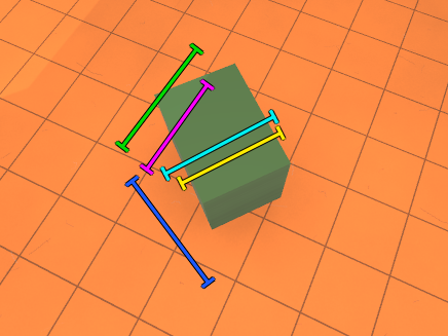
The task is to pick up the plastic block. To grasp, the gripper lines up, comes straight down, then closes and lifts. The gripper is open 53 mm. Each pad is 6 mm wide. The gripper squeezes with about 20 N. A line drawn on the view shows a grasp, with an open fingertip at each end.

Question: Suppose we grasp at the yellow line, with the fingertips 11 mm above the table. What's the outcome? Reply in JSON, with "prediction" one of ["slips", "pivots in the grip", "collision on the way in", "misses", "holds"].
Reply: {"prediction": "holds"}
